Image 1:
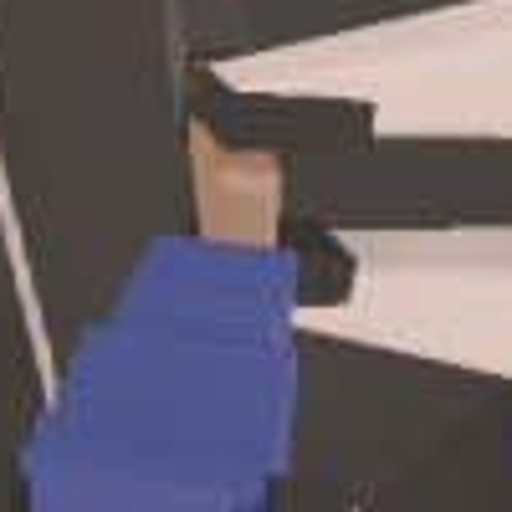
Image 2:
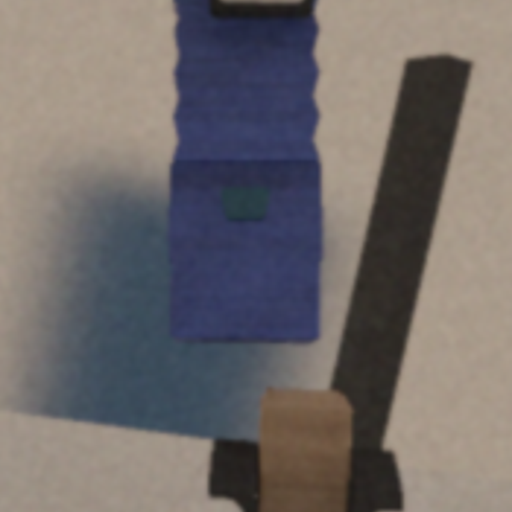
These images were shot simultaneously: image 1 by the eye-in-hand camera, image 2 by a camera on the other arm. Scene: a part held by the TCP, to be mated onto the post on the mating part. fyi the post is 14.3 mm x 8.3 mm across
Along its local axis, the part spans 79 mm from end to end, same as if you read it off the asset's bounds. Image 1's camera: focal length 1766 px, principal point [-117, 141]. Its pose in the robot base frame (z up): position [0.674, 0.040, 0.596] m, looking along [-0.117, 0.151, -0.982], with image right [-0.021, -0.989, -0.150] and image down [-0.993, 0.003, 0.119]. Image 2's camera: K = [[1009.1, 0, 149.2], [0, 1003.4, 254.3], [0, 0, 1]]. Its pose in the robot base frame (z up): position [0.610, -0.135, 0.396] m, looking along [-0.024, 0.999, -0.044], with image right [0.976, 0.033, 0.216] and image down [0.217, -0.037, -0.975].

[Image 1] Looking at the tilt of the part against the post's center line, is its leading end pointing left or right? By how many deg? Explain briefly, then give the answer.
Leading end at [218, 329]
30 mm back along its center line: [180, 442]
If it were straight, that would be at [234, 441]
The difference has a component of 53.6 px left
At about 9.34 px/mm, that's 53.6 / 9.34 = 5.7 mm
Its rear end leans asin(5.7 / 30) = 11° that way, so its leading end points right
Answer: 11° right
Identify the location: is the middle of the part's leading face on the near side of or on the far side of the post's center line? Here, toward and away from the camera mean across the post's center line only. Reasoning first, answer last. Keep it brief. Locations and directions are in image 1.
Image 1: leading end at [218, 329], post at [244, 231]
Image 2: leading end at [243, 340], post at [305, 391]
Let g be the gap along the axis, d the offset away from image 1's camera, and s the offset to the right in image 1
s ≈ -5.2 mm
In image 1 it looks 11.2 mm out along the axis: 0.36 g + 0.93 d + 0.03 s = 11.2
In image 2 it looks 7.8 mm out along the axis: 0.98 g - 0.05 d - 0.18 s = 7.8
Solving: g = 7.5 mm, d = 9.3 mm
Answer: far side
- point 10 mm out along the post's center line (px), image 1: [250, 260]
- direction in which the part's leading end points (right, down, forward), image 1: [0.31, -0.32, 0.90]
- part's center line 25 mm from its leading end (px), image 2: [244, 193]
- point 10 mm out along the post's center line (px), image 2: [308, 330]
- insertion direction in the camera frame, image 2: [-0.03, 1.00, 0.06]
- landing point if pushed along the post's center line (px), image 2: [242, 385]
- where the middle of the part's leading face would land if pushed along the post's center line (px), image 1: [214, 305]
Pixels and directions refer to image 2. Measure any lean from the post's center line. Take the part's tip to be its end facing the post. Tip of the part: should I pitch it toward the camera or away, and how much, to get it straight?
Away, 11°
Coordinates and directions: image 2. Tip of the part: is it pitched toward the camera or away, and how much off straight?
Toward, 11°
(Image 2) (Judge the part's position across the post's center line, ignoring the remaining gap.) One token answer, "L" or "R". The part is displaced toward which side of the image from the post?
L
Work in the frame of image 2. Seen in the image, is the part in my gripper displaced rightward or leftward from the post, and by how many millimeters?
Leftward, 10.4 mm
